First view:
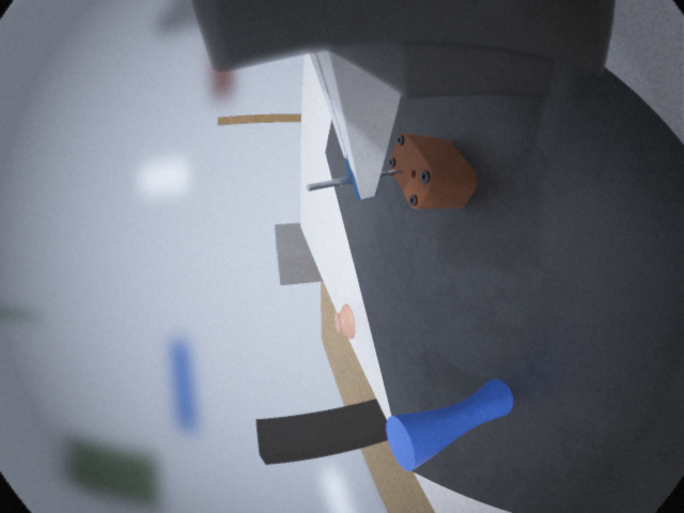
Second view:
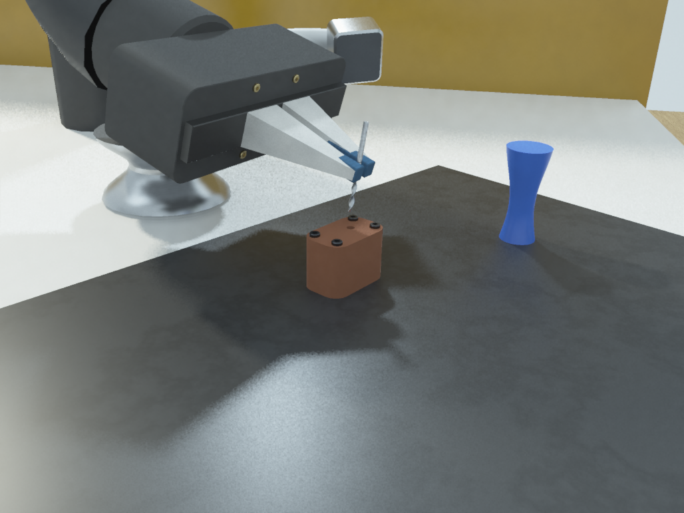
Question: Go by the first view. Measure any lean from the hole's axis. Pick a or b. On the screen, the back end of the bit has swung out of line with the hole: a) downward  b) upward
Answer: a

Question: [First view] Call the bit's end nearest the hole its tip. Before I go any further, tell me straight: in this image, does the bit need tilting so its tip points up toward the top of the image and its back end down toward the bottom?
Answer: No

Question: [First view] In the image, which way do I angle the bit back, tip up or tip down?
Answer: Tip down

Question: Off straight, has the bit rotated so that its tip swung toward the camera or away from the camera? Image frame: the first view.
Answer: Away from the camera

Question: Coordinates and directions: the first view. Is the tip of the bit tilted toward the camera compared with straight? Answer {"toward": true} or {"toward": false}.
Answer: {"toward": false}

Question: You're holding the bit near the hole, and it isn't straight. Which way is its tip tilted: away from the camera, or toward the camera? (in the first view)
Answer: away

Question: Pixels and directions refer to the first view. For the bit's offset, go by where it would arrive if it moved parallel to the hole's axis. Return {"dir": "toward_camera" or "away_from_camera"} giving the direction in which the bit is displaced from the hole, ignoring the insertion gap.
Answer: {"dir": "toward_camera"}

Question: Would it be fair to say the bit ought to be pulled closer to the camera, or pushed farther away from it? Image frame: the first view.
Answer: pushed

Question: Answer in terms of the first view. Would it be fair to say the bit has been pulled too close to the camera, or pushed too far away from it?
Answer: pulled
